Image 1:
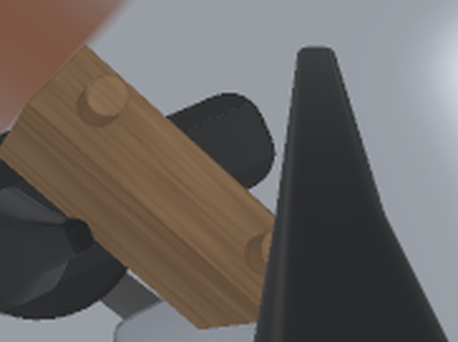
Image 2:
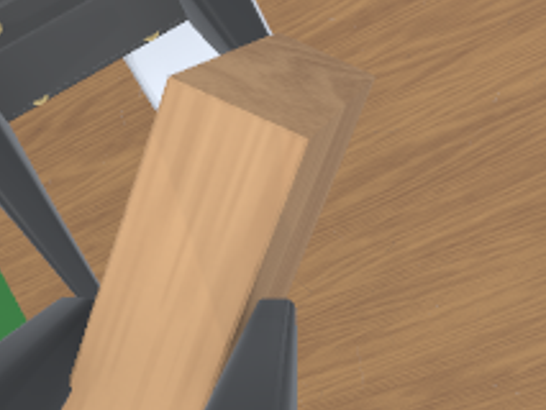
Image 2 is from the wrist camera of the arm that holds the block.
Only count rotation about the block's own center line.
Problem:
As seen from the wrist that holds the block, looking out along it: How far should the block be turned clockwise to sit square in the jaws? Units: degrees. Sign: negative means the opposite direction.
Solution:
-24
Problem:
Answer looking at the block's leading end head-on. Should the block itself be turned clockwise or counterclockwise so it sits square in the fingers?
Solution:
clockwise
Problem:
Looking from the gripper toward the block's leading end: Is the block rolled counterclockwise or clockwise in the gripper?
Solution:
clockwise
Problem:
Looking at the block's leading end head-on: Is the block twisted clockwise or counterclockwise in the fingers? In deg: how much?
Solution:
counterclockwise, 24°
